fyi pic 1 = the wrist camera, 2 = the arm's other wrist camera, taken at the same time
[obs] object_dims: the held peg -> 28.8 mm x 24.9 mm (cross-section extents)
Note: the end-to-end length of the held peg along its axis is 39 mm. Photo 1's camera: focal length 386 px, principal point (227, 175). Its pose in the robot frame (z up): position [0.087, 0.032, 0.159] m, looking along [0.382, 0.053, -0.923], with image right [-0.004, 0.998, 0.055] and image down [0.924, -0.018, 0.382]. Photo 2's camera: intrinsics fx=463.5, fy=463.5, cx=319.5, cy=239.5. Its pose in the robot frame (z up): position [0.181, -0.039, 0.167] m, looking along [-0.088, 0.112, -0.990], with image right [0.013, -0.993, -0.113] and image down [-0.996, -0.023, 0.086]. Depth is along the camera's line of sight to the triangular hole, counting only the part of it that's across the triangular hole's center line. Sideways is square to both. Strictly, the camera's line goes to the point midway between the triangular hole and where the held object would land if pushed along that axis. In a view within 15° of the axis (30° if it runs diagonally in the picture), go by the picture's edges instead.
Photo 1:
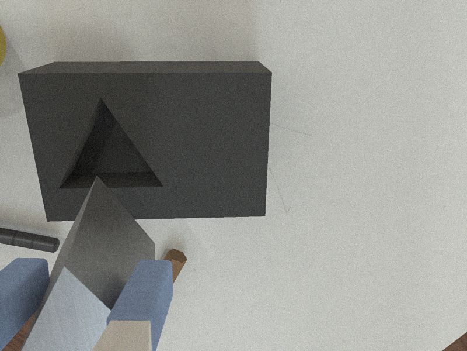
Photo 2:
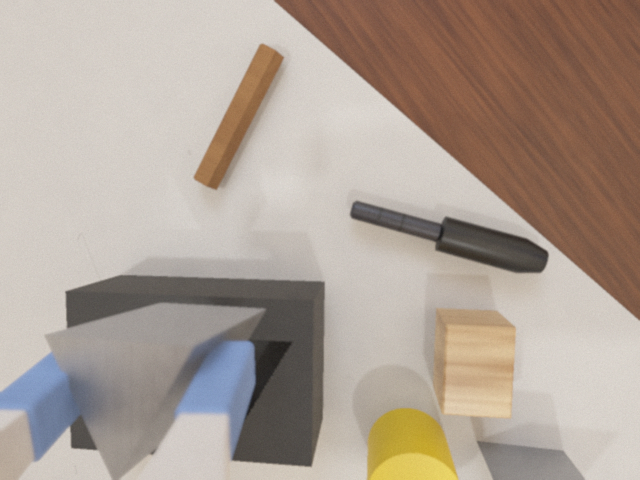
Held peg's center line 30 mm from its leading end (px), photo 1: (86, 296)
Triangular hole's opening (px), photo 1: (108, 159)
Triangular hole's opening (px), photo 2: (234, 372)
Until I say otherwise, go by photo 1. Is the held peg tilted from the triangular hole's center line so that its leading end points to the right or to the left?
Left
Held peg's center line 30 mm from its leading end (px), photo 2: (145, 372)
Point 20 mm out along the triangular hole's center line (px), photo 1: (91, 184)
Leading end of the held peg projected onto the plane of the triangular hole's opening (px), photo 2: (230, 321)
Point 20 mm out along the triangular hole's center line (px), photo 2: (210, 401)
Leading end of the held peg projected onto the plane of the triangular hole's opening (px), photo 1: (116, 201)
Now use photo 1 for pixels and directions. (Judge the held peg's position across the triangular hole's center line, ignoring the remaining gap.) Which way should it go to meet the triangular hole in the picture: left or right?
Left
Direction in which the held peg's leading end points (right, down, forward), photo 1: [-0.14, -0.44, 0.89]
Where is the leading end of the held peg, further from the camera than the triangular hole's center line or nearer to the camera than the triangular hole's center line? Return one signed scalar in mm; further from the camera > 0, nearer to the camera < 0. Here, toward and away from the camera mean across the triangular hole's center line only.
+12.3
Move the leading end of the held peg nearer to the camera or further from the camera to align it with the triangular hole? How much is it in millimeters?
Nearer, 12.3 mm
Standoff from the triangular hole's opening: 16.0 mm
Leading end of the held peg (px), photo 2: (211, 338)
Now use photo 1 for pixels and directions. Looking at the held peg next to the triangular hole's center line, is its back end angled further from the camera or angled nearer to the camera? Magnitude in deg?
Further, 1°
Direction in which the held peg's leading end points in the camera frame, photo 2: [0.19, -0.01, 0.98]
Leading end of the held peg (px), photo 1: (104, 224)
